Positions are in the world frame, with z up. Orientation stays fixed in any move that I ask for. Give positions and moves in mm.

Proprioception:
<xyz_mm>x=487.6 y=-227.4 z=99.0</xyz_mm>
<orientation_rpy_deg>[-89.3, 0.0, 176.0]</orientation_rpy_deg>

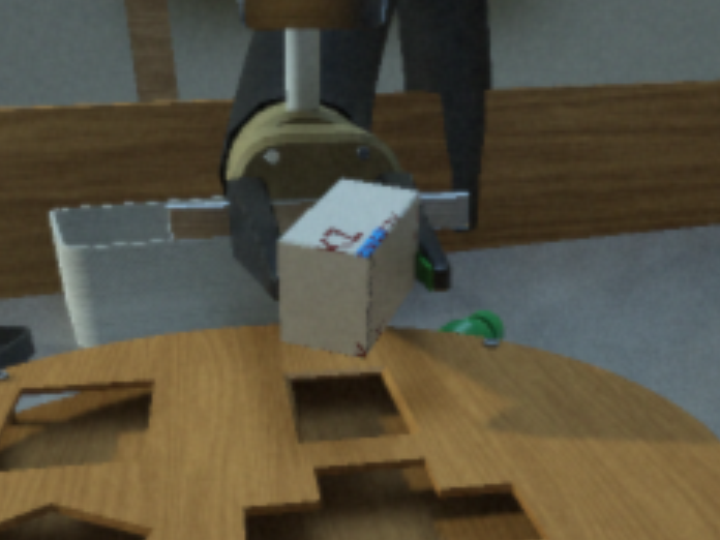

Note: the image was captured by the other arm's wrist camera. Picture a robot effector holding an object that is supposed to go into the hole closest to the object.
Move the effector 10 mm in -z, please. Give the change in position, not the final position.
x=0.0 y=0.0 z=-10.0
